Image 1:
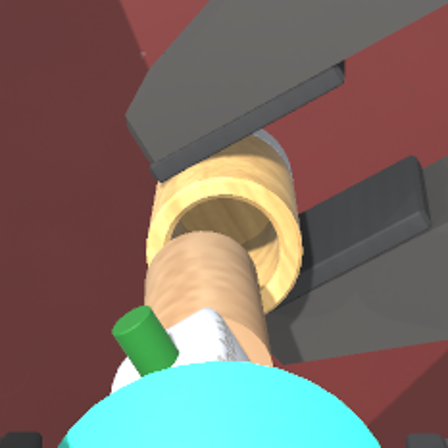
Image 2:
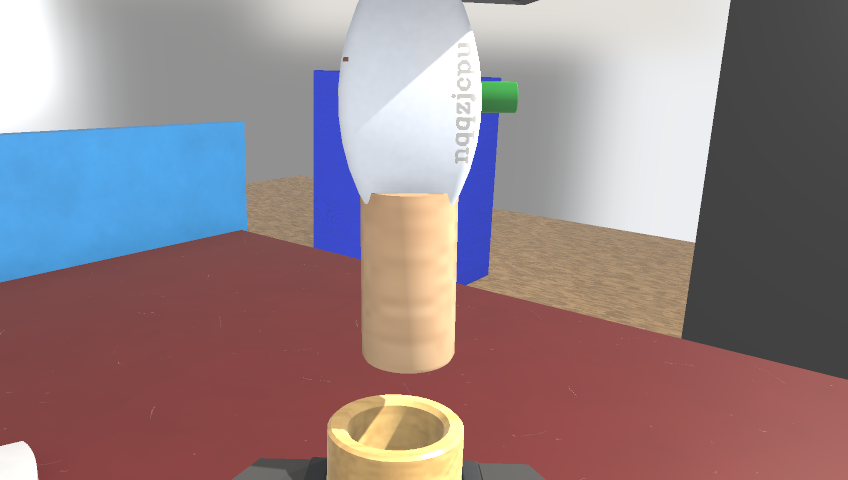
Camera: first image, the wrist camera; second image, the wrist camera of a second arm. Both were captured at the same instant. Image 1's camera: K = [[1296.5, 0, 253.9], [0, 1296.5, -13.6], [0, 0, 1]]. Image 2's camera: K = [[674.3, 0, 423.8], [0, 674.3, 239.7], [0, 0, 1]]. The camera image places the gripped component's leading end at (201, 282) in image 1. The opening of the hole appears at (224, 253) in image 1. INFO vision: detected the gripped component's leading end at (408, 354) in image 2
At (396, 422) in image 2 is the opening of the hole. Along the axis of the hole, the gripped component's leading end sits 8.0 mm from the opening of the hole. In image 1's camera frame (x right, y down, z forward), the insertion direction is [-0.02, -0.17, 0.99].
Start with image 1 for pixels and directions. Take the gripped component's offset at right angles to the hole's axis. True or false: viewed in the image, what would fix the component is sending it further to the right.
True
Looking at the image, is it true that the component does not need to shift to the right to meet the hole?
No
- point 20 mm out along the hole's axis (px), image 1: (223, 336)
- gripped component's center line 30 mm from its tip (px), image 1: (211, 441)
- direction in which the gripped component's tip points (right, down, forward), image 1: [-0.06, -0.17, 0.98]
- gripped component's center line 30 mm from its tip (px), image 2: (410, 97)
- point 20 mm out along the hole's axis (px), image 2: (401, 259)
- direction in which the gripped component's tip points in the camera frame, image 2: [-0.01, 0.97, 0.25]
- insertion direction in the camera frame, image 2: [-0.04, 0.98, 0.21]
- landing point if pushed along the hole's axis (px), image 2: (406, 415)
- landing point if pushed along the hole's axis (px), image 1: (203, 252)
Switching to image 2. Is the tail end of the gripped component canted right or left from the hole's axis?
left
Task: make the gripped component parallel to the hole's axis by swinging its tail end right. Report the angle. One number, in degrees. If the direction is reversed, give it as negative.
2
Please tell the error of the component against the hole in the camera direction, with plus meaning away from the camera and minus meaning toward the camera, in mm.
+2 mm
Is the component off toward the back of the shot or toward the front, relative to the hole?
Toward the back
